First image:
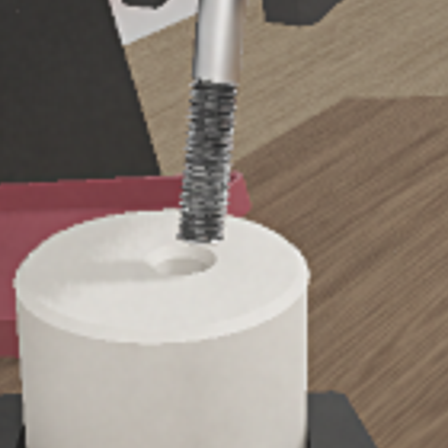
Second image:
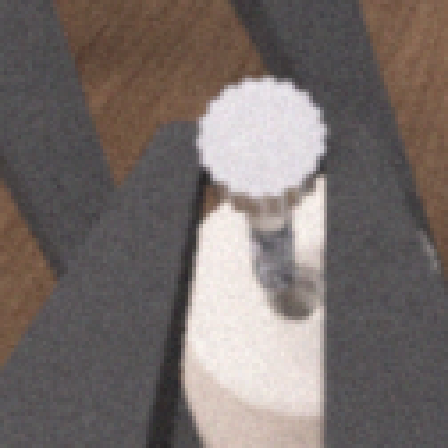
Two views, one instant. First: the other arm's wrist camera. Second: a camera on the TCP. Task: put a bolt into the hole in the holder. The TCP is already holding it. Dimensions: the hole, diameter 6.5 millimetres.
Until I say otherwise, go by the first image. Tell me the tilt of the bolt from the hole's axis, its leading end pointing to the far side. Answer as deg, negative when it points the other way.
-10

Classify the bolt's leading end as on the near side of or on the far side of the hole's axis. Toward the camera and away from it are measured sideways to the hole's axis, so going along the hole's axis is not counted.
Near side

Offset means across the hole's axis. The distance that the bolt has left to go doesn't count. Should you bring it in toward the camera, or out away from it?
Out away from it

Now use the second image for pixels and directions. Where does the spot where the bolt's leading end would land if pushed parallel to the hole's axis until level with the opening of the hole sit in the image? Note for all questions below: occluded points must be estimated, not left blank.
(274, 286)

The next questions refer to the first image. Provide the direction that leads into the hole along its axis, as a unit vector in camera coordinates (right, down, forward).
[0.01, 0.95, 0.31]

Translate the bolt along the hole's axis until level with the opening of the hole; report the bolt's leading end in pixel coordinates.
(200, 266)

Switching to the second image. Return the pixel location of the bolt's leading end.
(274, 271)

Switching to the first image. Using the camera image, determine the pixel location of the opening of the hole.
(180, 259)

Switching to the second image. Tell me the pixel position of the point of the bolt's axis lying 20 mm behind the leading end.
(268, 207)

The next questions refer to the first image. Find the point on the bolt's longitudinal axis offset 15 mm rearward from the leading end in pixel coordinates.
(211, 118)

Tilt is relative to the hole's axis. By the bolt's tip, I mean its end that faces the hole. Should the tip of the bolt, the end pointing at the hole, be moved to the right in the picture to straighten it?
Yes

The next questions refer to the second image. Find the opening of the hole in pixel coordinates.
(297, 293)

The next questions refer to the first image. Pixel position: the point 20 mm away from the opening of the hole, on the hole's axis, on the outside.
(177, 105)

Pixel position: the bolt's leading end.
(200, 239)

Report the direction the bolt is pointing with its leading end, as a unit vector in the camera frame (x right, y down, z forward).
[-0.10, 0.98, 0.14]
